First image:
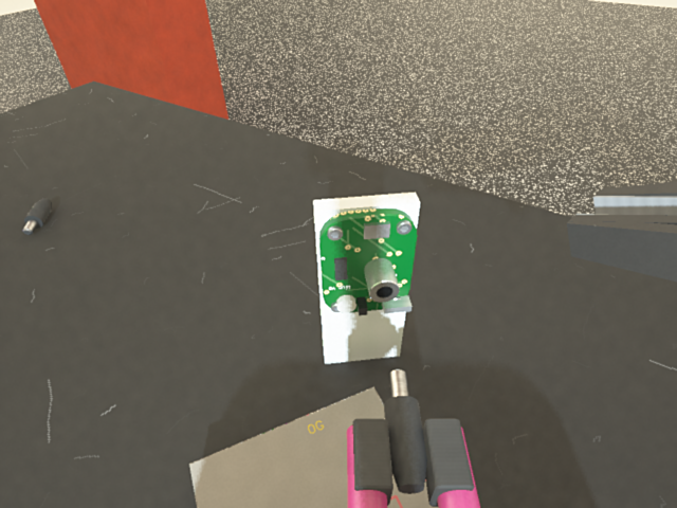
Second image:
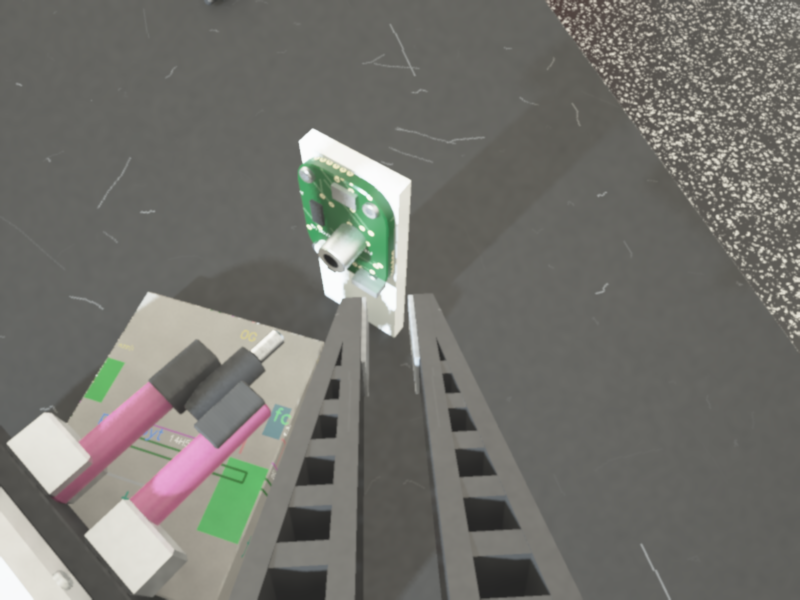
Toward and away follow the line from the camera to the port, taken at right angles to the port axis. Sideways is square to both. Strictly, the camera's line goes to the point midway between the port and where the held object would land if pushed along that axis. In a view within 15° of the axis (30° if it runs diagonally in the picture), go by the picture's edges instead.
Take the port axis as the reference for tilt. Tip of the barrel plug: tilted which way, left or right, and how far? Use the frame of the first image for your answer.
6° to the right
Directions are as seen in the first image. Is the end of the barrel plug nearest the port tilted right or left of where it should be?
right
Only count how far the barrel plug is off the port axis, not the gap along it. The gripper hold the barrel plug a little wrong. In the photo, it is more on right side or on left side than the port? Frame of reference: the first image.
Left side
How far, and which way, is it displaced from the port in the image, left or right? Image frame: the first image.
2.6 mm left
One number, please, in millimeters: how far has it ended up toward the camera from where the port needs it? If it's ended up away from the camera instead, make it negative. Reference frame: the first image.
-9.3 mm
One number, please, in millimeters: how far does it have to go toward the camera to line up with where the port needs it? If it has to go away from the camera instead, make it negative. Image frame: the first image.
+9.3 mm
